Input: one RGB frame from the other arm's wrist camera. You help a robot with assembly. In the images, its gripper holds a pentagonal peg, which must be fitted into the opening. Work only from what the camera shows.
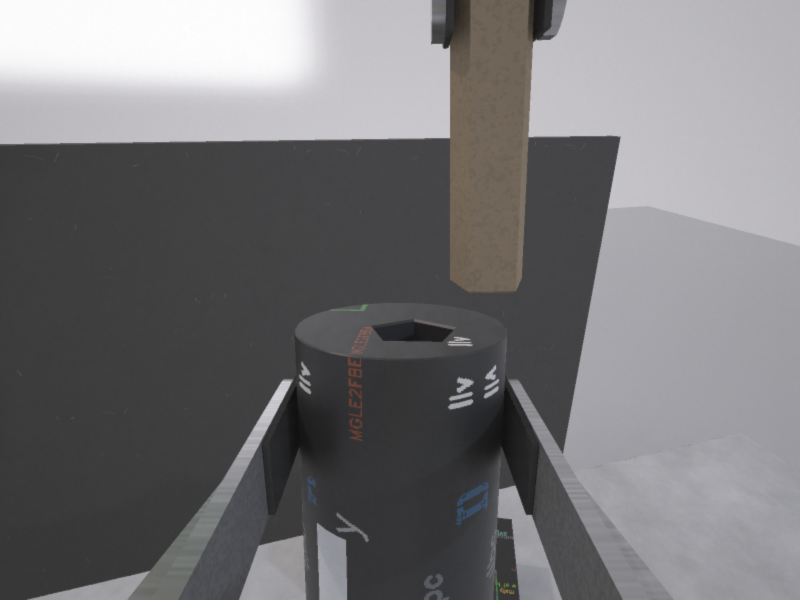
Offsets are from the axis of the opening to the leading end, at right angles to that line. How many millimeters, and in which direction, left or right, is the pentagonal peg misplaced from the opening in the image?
16.4 mm, right
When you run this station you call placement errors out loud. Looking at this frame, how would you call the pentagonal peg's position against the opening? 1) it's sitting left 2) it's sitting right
2
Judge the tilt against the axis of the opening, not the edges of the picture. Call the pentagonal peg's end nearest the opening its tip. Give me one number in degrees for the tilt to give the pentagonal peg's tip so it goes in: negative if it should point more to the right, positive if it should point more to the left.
+2°
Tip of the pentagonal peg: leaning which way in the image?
Right
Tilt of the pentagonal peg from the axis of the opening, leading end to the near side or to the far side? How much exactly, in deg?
7° to the far side
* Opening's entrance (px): [413, 330]
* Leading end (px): [487, 284]
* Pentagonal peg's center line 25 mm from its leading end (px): [490, 168]
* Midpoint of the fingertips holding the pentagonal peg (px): [491, 39]
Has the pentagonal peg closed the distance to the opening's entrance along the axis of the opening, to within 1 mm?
No
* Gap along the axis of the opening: 10.9 mm
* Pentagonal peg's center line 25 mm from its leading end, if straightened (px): [492, 168]
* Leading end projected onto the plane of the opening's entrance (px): [485, 330]
